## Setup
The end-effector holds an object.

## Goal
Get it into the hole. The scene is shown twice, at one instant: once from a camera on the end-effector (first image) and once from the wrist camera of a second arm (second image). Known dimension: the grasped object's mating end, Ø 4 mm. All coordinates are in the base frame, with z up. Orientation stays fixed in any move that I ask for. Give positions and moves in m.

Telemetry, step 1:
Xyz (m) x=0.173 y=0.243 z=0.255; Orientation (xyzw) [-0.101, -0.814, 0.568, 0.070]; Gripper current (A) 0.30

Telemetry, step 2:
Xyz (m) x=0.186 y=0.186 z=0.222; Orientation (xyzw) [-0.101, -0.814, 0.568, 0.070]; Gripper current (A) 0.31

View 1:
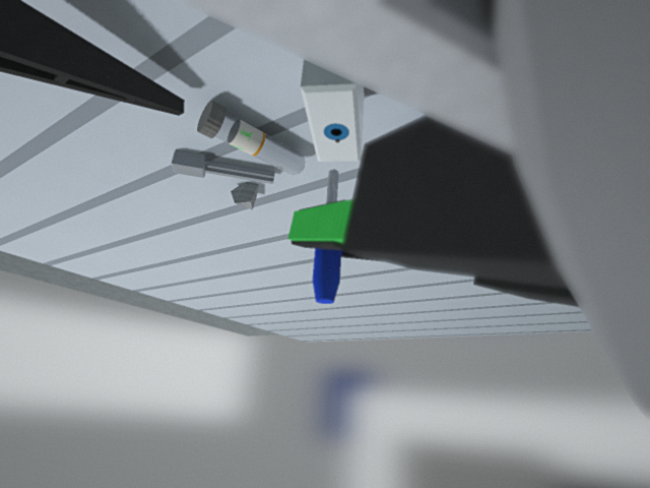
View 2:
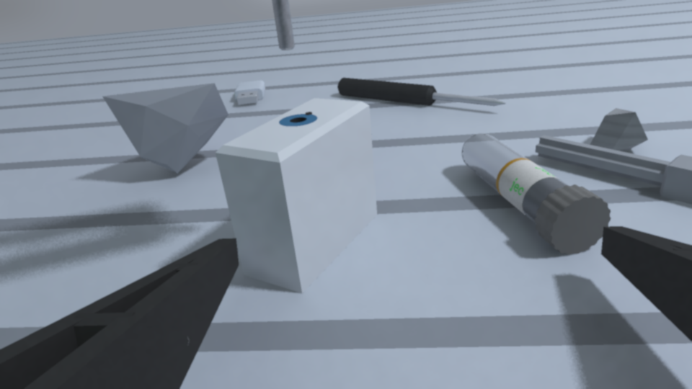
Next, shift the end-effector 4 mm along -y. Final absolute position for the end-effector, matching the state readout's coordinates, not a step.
x=0.186 y=0.182 z=0.222
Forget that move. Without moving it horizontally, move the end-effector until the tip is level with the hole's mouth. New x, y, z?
x=0.186 y=0.186 z=0.203
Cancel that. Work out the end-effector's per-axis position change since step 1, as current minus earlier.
x=0.013 y=-0.057 z=-0.033
